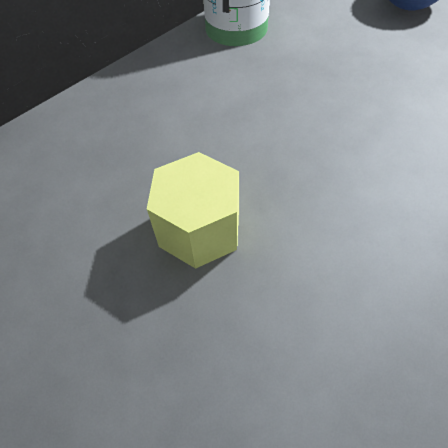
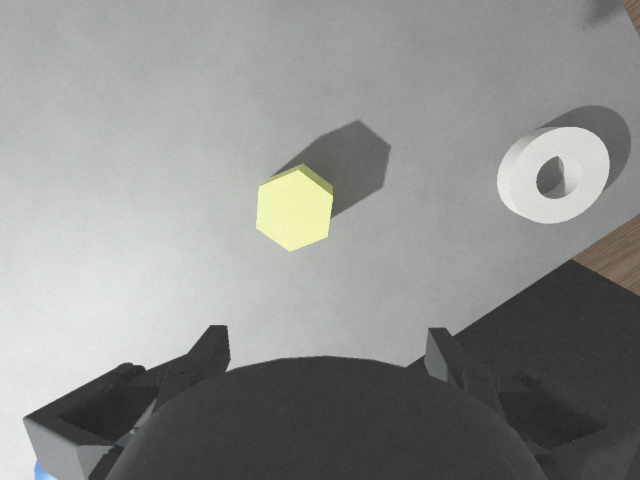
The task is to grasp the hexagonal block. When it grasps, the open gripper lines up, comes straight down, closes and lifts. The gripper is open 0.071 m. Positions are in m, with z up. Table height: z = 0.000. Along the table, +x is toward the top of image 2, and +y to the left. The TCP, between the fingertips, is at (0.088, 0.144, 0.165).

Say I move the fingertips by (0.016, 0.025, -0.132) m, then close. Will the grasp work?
Yes.

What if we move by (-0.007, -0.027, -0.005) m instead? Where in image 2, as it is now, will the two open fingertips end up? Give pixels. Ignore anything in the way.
(305, 350) and (493, 352)

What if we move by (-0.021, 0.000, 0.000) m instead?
(234, 388) and (420, 391)

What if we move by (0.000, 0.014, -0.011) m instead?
(201, 325) and (382, 327)
